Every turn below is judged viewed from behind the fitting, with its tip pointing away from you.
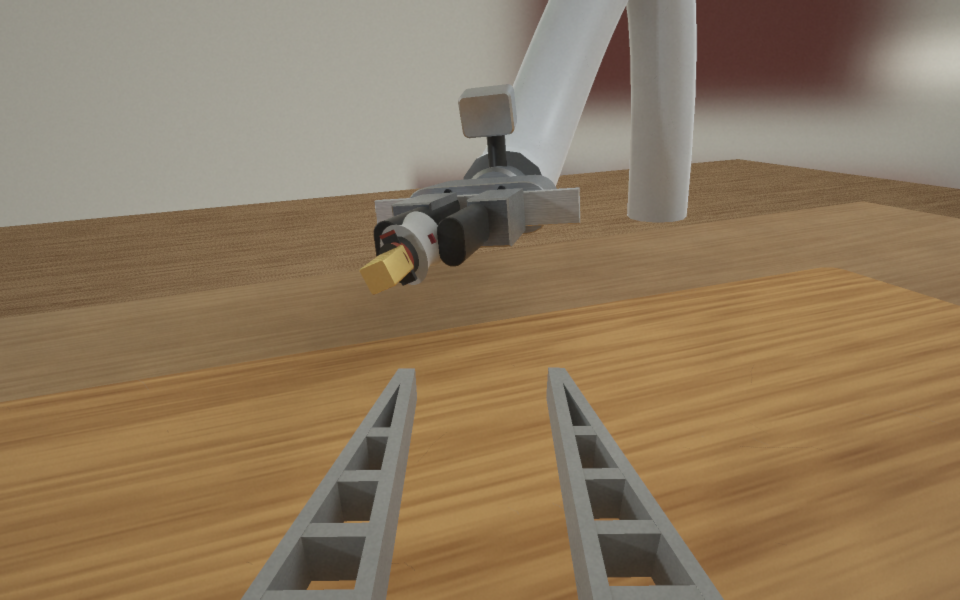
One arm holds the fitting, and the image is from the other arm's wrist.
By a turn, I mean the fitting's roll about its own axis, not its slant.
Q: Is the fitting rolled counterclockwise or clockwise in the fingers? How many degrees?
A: 20° clockwise
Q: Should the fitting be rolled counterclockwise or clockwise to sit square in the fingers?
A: Counterclockwise
